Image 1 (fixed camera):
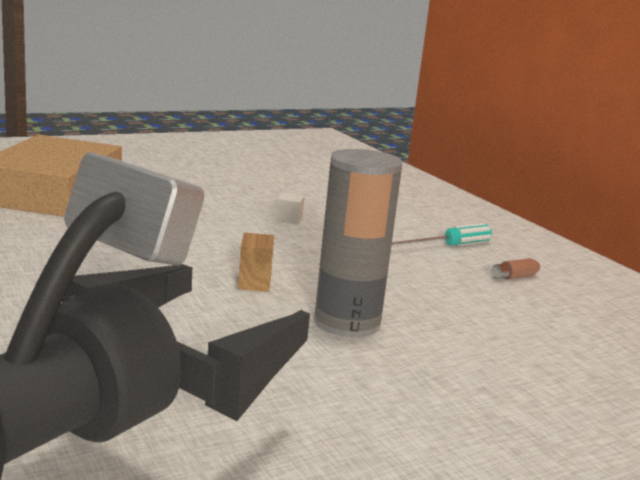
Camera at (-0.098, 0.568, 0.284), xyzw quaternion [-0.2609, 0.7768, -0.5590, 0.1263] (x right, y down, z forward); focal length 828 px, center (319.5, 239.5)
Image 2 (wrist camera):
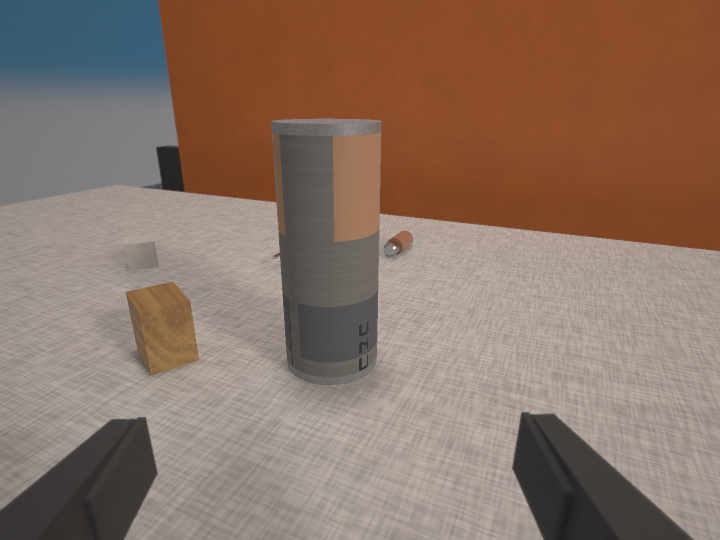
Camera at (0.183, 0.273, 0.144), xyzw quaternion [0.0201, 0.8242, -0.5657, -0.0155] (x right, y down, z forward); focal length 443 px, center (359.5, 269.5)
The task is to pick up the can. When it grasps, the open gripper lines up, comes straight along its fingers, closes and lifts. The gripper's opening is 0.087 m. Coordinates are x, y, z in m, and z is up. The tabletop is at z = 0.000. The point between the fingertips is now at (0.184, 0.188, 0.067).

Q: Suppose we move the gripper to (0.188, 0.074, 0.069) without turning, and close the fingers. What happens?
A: The fingers miss it, and close on air.

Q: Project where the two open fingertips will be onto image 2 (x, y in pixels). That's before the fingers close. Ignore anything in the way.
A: (235, 267) and (418, 266)

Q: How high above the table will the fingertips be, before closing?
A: 0.069 m

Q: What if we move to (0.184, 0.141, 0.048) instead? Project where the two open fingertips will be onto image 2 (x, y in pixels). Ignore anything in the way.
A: (213, 390) and (459, 388)

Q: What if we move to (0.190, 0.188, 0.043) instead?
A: (146, 520) and (482, 514)
